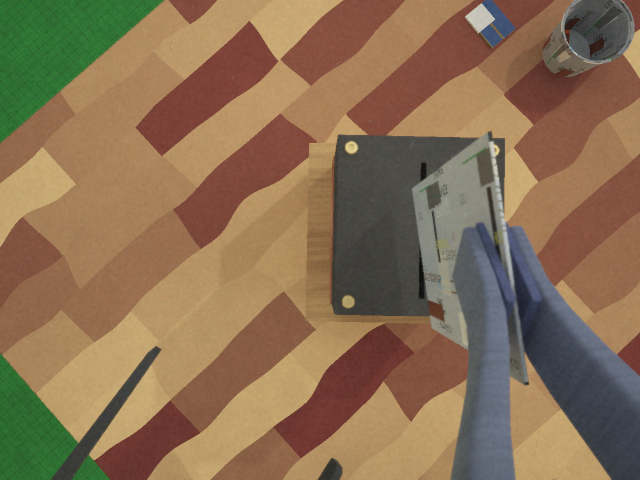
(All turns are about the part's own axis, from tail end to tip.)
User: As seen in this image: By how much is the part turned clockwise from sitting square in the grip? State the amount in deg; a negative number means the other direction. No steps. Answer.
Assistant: -6.4

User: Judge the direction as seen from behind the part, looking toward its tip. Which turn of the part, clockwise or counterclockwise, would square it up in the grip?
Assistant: clockwise

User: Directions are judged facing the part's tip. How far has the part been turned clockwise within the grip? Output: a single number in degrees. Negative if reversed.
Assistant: 6.4

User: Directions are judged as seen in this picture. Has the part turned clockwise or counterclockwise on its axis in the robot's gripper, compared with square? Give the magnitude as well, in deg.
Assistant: 6.4 deg counterclockwise
